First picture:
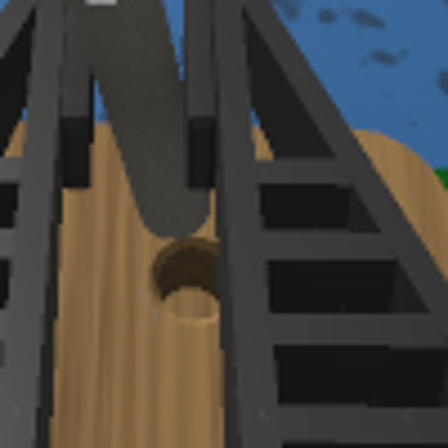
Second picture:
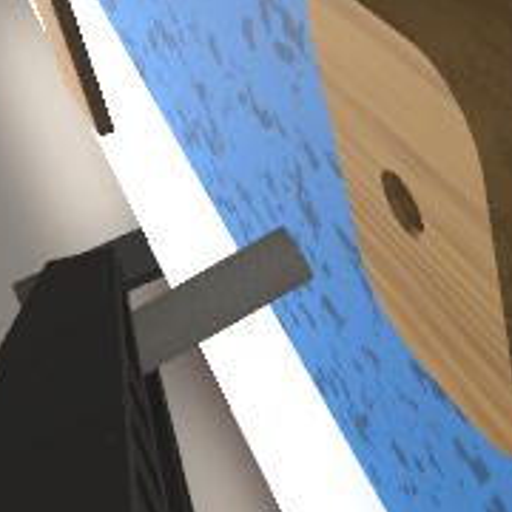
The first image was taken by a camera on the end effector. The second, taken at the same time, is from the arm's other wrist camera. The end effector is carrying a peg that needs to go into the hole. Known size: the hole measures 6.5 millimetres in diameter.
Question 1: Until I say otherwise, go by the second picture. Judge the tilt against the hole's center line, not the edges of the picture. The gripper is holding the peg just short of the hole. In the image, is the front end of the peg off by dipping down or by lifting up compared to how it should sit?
up

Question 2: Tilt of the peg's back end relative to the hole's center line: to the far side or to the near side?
far side

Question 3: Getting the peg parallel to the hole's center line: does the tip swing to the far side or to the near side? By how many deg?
6° to the far side

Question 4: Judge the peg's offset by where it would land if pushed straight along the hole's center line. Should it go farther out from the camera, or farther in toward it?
Farther in toward the camera, 2.9 mm.

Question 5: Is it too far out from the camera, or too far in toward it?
Too far out from the camera, 2.9 mm.

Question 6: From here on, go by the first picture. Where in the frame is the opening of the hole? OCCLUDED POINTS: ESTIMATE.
(194, 280)

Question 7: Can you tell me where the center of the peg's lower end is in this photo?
(174, 204)

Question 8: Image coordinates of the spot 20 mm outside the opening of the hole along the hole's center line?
(201, 186)

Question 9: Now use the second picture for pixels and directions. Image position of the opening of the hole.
(402, 205)

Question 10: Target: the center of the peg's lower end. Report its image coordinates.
(297, 251)

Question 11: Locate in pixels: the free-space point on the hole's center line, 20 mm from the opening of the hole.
(222, 286)

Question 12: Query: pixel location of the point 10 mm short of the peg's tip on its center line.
(212, 300)

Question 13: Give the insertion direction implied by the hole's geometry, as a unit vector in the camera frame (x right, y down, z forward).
[0.91, -0.39, 0.11]

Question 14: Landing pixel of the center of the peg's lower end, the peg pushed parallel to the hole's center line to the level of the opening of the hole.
(394, 208)

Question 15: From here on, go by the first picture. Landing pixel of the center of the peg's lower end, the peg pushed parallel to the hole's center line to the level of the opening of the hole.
(172, 255)

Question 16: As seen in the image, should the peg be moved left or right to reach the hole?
Right
